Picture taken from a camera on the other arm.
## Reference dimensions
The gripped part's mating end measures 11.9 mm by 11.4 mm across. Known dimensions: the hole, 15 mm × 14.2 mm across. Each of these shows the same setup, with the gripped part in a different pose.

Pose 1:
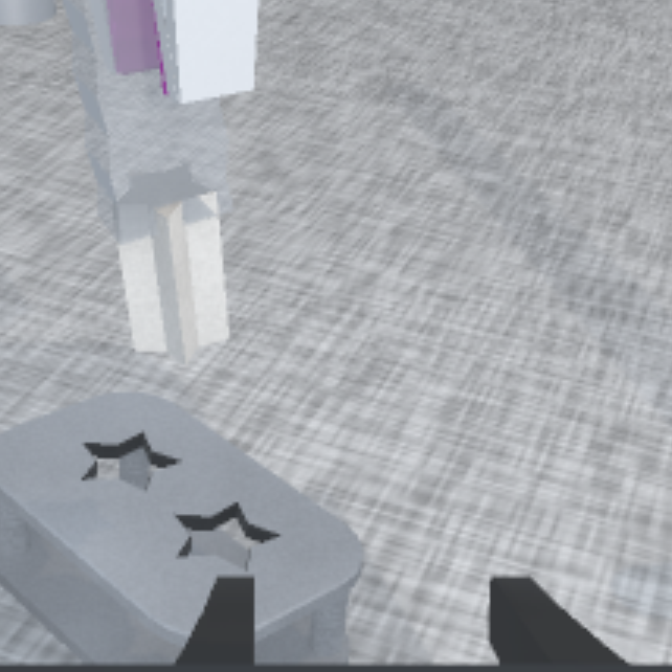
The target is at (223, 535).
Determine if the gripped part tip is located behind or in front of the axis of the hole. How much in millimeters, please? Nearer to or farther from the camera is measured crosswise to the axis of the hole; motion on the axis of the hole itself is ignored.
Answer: Behind, 4.2 mm

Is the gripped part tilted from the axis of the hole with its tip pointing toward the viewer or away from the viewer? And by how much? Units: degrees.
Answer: Away, 8°
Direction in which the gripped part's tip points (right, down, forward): [0.05, 0.65, 0.76]
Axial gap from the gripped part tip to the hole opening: 27.8 mm

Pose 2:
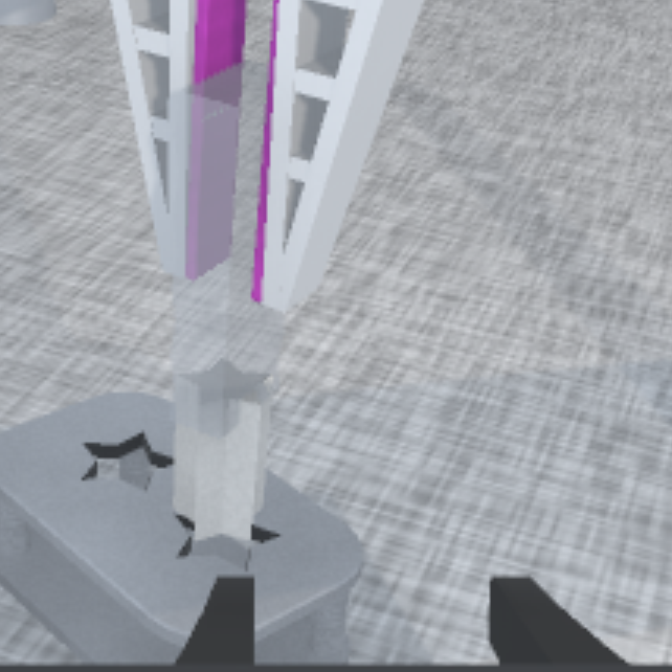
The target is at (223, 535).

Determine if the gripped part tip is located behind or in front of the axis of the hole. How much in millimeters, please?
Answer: In front, 4.7 mm

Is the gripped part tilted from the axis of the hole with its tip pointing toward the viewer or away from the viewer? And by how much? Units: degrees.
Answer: 0°
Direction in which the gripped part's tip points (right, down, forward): [-0.07, 0.75, 0.66]
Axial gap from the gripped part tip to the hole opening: 6.3 mm

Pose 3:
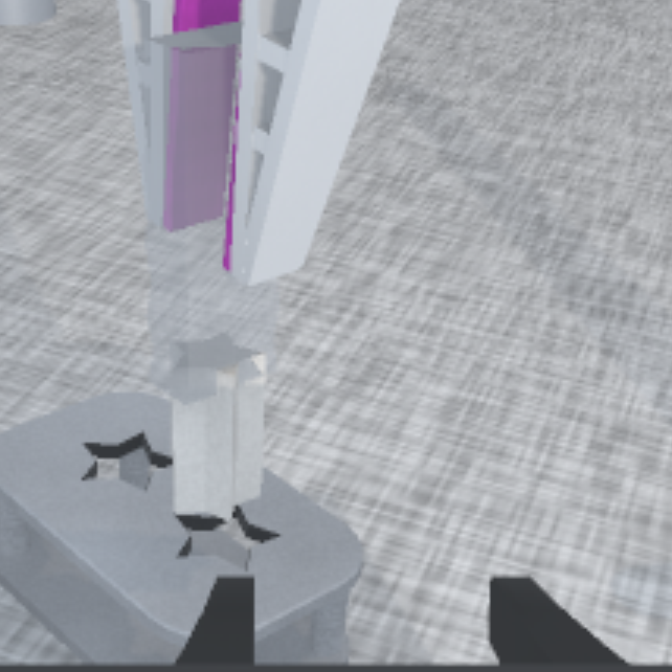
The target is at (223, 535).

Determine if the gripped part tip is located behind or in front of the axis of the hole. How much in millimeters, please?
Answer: In front, 5.6 mm

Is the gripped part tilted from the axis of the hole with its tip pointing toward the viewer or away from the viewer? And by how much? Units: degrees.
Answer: Toward, 2°
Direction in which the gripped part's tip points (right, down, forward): [-0.03, 0.78, 0.62]
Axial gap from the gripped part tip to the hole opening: 10.2 mm

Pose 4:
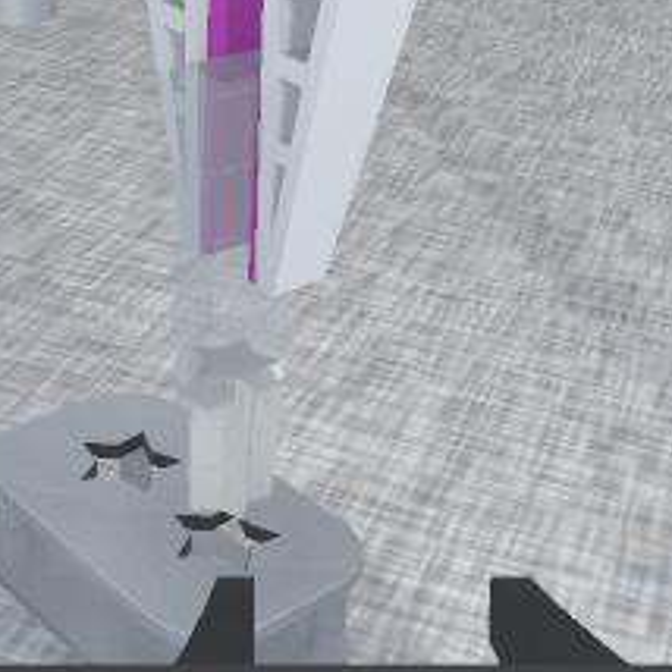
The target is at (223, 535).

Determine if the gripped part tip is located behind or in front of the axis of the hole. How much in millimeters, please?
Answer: 0.0 mm

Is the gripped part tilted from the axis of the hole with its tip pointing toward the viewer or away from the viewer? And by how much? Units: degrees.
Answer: 0°
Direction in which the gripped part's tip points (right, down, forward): [-0.07, 0.75, 0.66]
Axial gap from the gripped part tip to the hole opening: 6.7 mm

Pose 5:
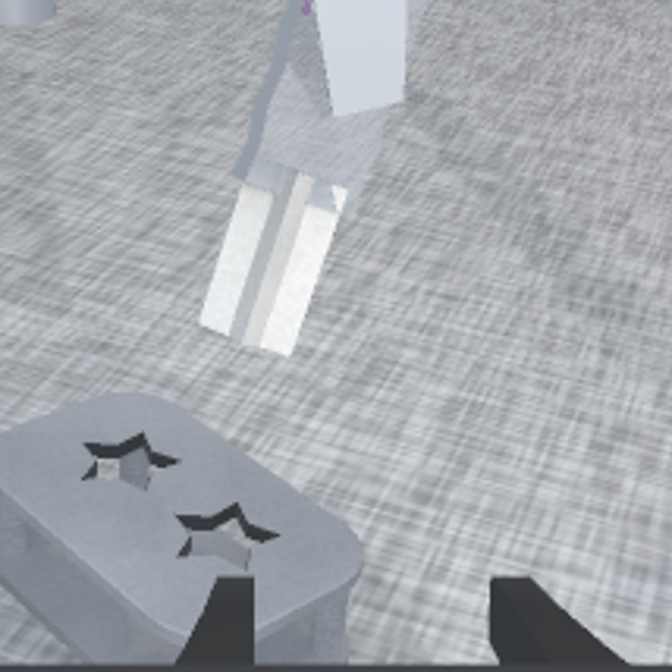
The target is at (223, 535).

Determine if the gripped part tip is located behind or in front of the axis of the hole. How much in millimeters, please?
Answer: Behind, 1.3 mm

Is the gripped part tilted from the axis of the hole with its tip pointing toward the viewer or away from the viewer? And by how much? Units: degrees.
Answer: Toward, 20°
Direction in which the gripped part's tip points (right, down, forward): [-0.33, 0.88, 0.34]
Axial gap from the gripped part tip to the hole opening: 29.7 mm

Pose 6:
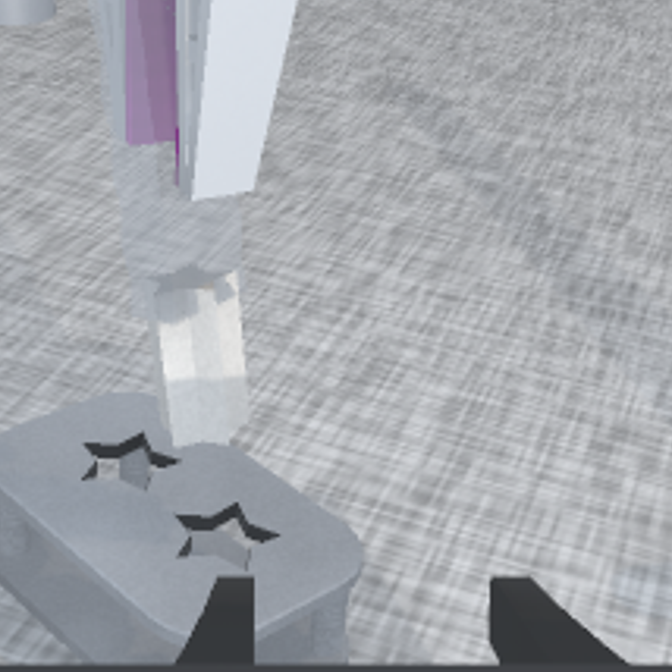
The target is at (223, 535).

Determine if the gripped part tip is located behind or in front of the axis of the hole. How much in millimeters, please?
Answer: Behind, 3.6 mm

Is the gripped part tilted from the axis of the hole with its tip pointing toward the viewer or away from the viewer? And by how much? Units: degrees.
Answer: Toward, 8°
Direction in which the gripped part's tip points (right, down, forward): [0.08, 0.84, 0.54]
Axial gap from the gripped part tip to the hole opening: 14.4 mm

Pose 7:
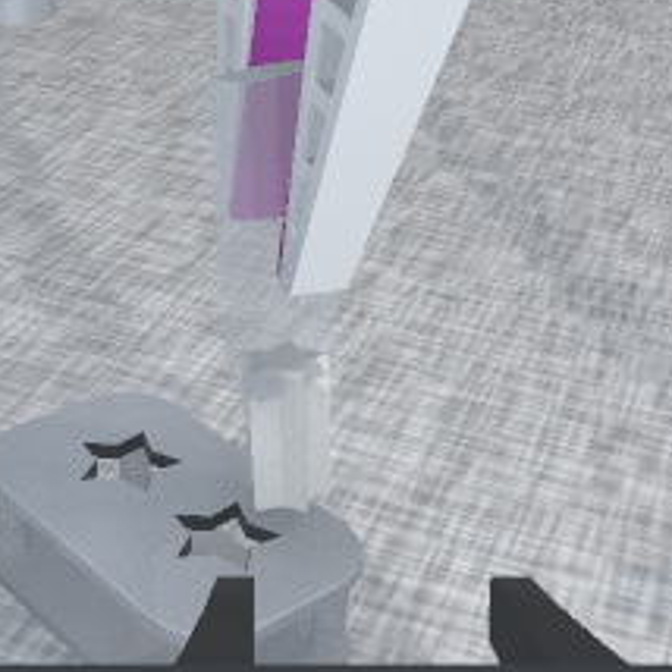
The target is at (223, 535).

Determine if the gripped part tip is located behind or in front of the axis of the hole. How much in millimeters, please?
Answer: Behind, 7.3 mm

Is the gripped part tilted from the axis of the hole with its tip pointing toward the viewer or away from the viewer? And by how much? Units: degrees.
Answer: Toward, 7°
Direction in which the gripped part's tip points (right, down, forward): [0.05, 0.83, 0.55]
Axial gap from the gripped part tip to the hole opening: 2.4 mm

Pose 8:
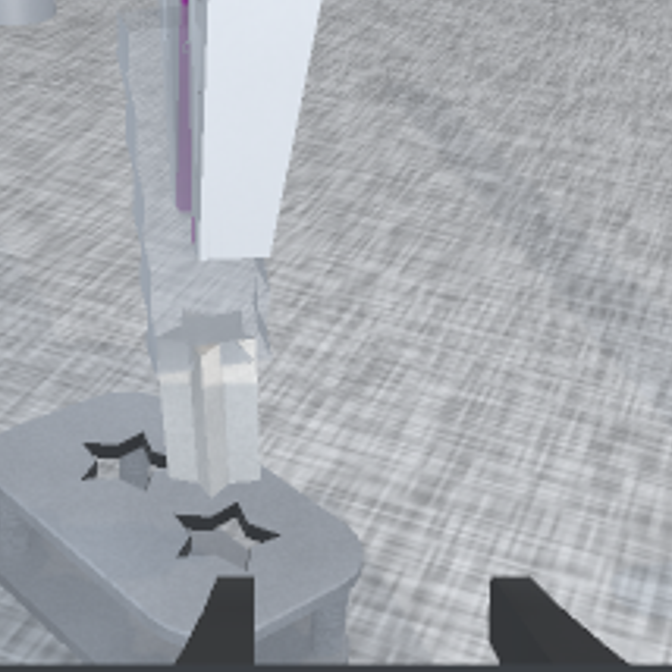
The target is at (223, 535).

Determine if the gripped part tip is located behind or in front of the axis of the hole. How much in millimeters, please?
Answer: In front, 2.3 mm

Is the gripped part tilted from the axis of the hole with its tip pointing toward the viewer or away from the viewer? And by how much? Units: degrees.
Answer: Away, 1°
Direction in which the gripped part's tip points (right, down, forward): [0.03, 0.75, 0.67]
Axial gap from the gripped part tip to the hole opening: 12.2 mm
